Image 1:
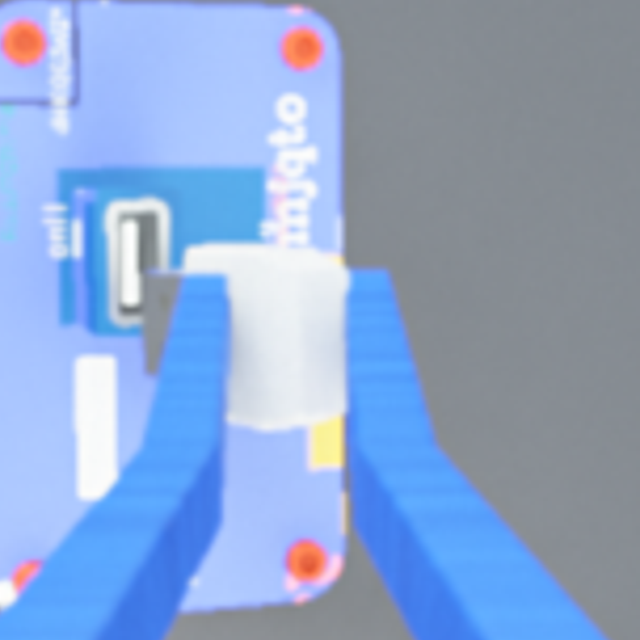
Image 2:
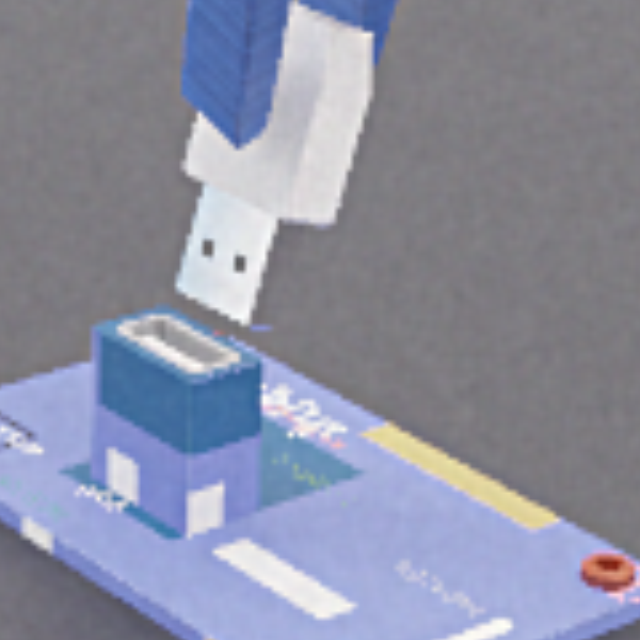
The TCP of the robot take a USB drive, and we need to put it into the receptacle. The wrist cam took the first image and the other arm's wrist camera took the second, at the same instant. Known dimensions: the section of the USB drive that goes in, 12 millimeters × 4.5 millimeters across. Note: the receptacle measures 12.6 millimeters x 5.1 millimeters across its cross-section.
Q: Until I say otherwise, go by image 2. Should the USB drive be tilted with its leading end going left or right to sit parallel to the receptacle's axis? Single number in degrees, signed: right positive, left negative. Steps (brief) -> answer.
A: Leading end at (225, 309)
30 mm back along its center line: (304, 30)
If it were straight, that would be at (235, 33)
The difference has a component of 69.9 px right
At about 9.87 px/mm, that's 69.9 / 9.87 = 7.1 mm
Its tail end leans asin(7.1 / 30) = 14° that way, so its leading end points left
=> 14
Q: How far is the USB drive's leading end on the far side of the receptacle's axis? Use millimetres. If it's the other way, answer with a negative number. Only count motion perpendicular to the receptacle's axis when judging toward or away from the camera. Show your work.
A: Leading end at (225, 309), receptacle at (177, 343)
Gap along the axis ≈ 6.1 mm
Pushed straight in, it lands at (223, 362)
Its miss has a component of 17.6 px toward the camera
Scale that way ≈ 3.92 px/mm
Offset = 17.6 / 3.92 = 4.5 mm
=> -4.5
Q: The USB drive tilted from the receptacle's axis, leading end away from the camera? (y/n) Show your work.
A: If it were straight, the USB drive would be seen about 66° from end-on
It's seen about 79° from end-on
Its tail end leans 79 - 66 = 13° away from the camera, so its leading end points toward the camera
=> no
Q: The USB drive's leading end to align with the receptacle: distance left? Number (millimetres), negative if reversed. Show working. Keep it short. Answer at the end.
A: Leading end at (225, 309), receptacle at (177, 343)
Gap along the axis ≈ 6.1 mm
Pushed straight in, it lands at (223, 362)
Its miss has a component of 45.9 px right
Scale that way ≈ 9.36 px/mm
Offset = 45.9 / 9.36 = 4.9 mm
=> 4.9
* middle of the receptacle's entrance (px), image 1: (138, 263)
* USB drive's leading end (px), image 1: (157, 322)
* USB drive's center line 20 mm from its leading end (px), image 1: (254, 333)
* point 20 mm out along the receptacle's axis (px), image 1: (174, 270)
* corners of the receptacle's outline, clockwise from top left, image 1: (116, 209), (159, 209), (160, 315), (118, 317)
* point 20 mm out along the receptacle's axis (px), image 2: (182, 167)
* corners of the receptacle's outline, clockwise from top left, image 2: (123, 328), (160, 318), (233, 358), (195, 369)
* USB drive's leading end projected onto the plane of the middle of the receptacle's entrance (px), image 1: (147, 318)
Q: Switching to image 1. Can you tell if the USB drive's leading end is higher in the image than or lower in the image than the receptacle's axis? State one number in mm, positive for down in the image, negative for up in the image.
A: 6.6
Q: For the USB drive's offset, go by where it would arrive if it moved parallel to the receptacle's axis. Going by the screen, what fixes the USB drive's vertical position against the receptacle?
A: Bring it higher
